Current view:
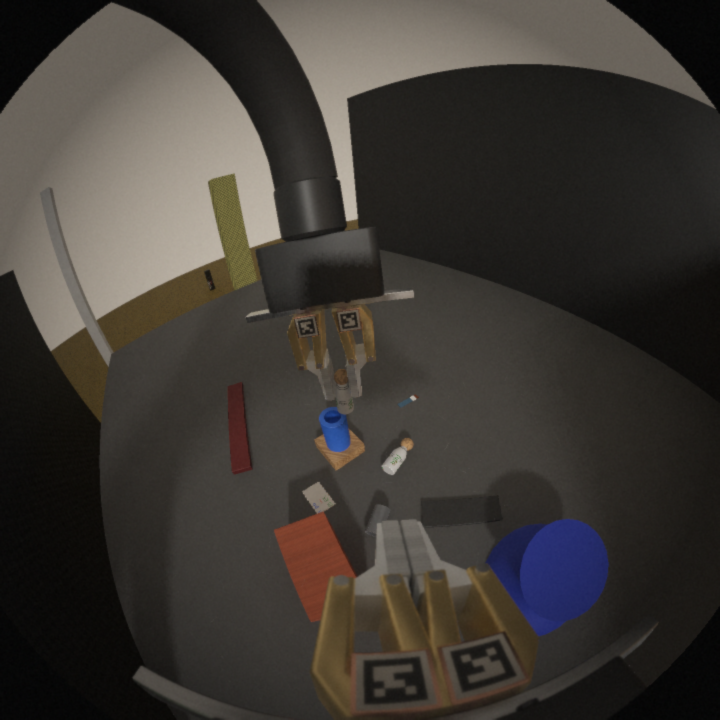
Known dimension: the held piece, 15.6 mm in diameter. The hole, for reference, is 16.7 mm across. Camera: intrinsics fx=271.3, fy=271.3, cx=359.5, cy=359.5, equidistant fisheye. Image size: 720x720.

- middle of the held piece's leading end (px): (345, 409)
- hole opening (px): (332, 416)
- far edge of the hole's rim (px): (331, 410)
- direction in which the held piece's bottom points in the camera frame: [0.05, 0.84, 0.55]
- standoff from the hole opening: 5.3 mm
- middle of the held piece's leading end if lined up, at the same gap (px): (331, 413)
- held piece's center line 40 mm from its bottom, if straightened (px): (340, 378)
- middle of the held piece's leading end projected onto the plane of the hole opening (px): (346, 412)

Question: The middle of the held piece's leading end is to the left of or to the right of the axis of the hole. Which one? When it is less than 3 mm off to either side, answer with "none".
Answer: right

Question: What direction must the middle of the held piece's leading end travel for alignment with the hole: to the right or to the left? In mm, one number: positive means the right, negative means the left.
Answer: -13.9

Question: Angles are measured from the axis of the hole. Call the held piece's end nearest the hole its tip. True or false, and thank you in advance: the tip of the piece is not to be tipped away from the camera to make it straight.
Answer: False

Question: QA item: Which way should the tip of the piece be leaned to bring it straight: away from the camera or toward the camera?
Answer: The tip should be leaned 5° away from the camera.
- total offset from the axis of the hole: 14.0 mm
